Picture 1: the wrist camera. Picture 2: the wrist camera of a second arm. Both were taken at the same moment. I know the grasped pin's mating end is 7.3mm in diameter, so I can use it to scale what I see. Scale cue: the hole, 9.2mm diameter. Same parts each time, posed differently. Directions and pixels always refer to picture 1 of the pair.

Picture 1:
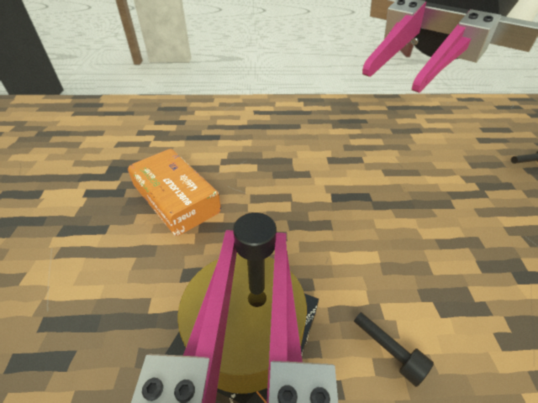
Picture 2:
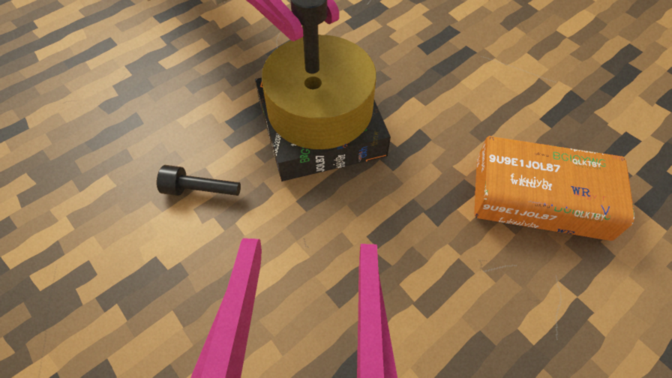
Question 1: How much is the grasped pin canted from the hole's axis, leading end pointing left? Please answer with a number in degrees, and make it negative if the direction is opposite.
0
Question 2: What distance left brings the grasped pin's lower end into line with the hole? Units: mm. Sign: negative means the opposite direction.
0.0
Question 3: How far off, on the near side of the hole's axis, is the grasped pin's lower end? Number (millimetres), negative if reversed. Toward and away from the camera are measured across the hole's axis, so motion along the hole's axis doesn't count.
0.0
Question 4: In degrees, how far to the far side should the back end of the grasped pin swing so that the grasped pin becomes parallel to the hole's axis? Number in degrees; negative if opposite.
0
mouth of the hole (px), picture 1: (257, 298)
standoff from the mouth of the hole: 10.2 mm

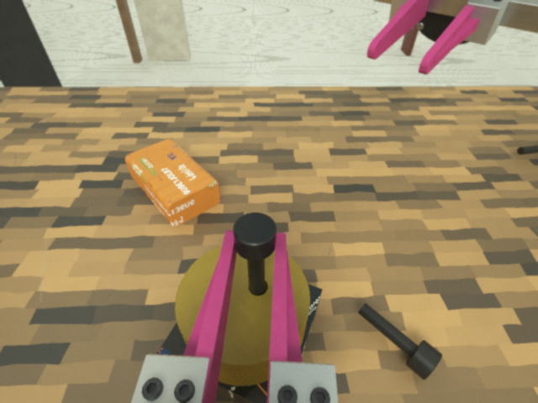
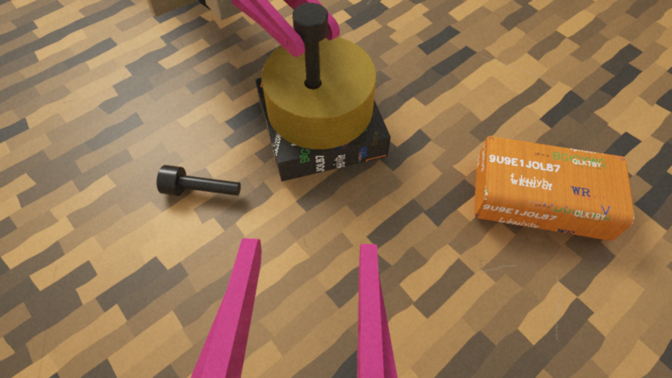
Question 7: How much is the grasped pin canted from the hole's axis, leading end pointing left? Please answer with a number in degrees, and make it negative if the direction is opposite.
0
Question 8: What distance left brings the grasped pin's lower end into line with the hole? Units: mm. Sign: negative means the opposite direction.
-0.6
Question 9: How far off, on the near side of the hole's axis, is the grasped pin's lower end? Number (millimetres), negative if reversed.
0.4
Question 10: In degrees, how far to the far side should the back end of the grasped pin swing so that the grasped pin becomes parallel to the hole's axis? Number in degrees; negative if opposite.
0
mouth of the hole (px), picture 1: (258, 286)
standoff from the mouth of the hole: 0.2 mm

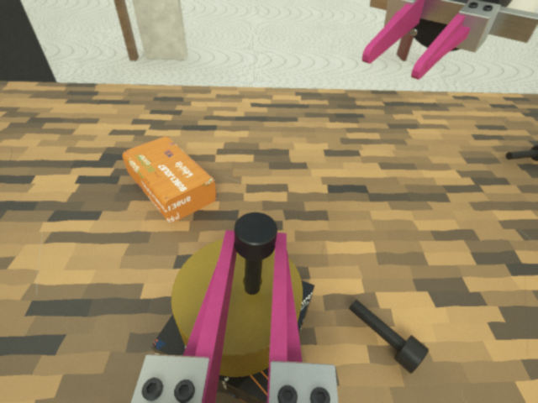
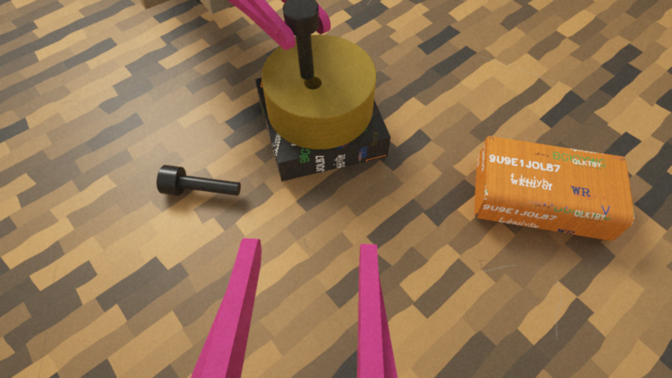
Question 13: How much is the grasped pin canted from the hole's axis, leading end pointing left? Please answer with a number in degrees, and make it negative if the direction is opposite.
2
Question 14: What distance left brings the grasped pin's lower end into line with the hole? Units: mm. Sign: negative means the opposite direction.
-0.2
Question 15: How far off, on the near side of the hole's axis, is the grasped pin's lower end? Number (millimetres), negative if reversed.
4.9
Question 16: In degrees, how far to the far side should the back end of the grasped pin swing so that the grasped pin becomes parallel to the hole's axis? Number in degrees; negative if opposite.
0
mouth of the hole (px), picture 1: (252, 280)
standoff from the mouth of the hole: 2.2 mm

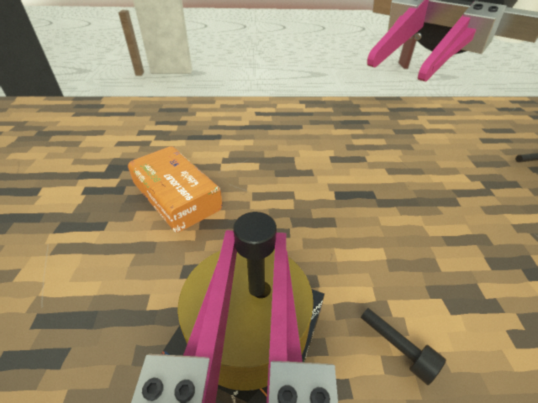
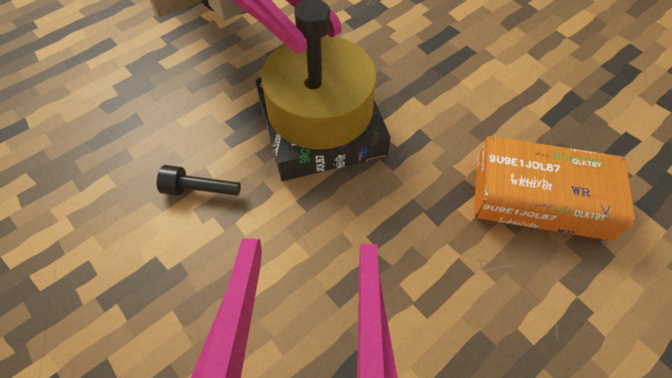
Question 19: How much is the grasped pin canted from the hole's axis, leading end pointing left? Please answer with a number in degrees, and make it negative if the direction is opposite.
0
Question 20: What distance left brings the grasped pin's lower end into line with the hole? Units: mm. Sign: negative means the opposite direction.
-2.0
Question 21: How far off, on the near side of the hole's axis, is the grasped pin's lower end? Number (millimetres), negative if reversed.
0.6
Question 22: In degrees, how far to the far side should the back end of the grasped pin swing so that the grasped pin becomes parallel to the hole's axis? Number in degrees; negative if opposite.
0
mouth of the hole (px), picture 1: (261, 289)
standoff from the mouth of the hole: 1.3 mm
